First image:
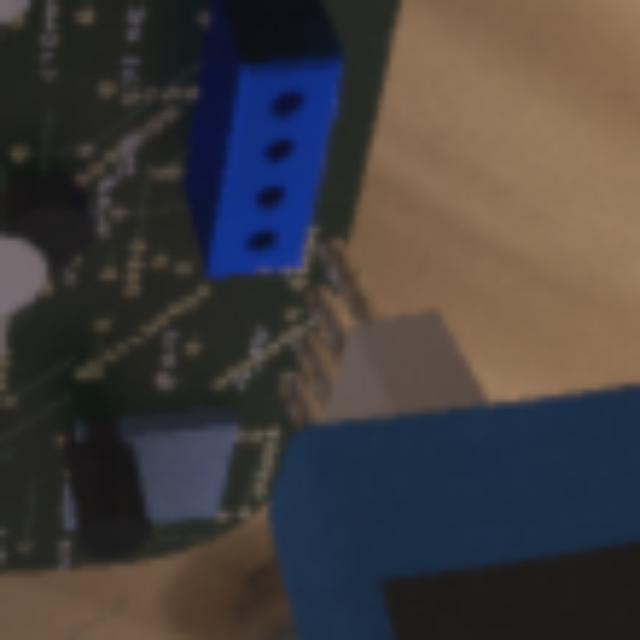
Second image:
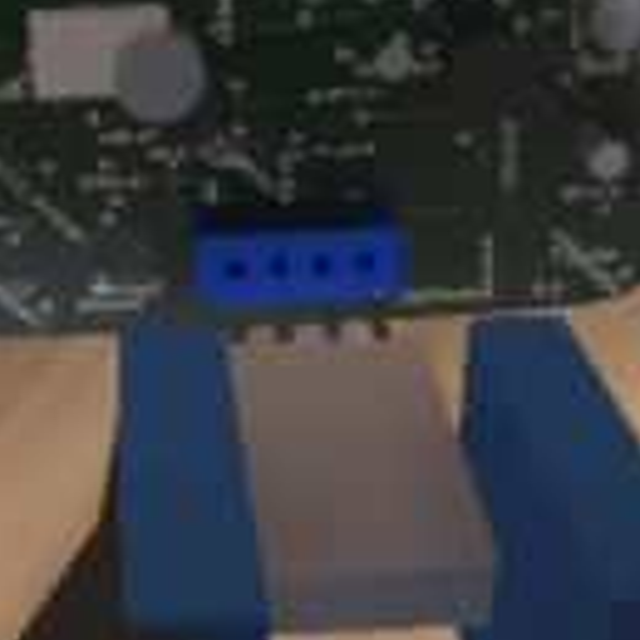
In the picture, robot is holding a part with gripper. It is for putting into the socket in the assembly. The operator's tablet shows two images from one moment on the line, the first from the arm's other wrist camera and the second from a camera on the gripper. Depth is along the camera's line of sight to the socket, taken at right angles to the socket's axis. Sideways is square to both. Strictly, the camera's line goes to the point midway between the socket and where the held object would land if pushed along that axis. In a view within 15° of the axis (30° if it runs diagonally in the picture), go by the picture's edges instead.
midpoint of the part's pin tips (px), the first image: (309,318)
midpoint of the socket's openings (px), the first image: (275,176)
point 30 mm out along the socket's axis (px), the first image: (416,622)
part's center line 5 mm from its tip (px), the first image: (344,387)
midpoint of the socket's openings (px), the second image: (301,267)
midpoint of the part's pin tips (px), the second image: (304,316)
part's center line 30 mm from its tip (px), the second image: (363,579)
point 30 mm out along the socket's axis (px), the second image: (354,449)
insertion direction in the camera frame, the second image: [0.00, -0.20, 0.98]
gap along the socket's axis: 9.9 mm
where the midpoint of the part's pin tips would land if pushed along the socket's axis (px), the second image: (290,265)
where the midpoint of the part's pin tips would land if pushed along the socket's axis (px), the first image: (268,188)
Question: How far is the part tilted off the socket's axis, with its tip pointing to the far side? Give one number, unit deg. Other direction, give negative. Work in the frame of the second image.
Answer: -7
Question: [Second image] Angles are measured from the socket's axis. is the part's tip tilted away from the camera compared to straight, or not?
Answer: no
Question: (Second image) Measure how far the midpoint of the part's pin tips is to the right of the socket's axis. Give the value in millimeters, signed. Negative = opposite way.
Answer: -0.8
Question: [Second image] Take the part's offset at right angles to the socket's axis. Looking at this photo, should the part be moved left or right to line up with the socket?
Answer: It should be moved right.
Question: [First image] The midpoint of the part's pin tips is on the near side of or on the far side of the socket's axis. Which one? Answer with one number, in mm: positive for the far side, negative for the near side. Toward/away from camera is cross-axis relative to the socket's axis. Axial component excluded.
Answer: 0.7
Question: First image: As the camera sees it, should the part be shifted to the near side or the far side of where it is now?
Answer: the near side
